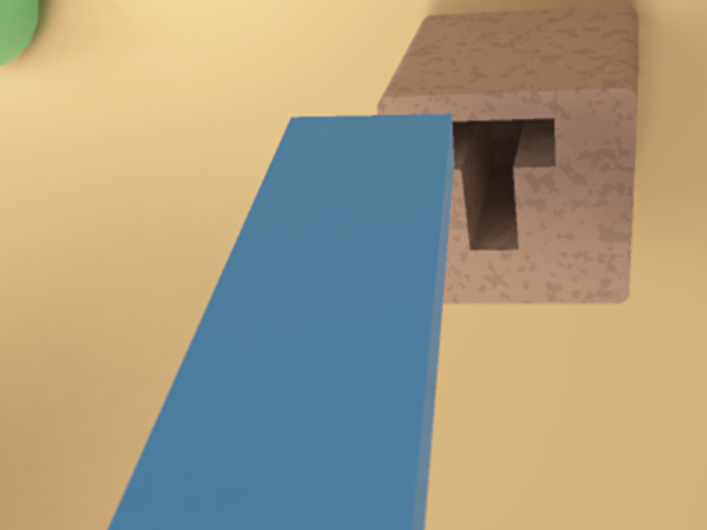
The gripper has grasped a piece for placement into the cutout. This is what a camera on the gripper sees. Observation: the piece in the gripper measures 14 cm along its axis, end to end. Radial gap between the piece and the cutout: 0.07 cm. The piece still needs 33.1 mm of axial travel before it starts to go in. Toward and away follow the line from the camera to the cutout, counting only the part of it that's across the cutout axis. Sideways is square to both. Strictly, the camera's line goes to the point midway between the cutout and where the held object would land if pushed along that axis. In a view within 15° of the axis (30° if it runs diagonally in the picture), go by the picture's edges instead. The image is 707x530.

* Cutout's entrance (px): (488, 189)
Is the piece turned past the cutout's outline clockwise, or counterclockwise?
clockwise
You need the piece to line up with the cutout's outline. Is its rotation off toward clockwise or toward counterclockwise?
It's off toward clockwise.
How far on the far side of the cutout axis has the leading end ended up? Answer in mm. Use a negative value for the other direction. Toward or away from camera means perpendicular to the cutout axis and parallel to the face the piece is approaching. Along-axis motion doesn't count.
-5.3
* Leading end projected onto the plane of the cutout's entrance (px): (407, 134)
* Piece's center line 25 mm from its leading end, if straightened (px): (356, 246)
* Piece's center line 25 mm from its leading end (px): (369, 244)
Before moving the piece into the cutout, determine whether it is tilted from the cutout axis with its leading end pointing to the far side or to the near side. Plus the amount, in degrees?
4° to the far side
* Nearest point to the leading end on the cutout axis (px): (472, 251)
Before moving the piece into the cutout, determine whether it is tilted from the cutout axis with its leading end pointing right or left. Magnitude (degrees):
6° left
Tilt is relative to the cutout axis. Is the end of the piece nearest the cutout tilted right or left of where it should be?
left
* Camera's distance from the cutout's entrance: 24.6 cm
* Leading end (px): (380, 192)
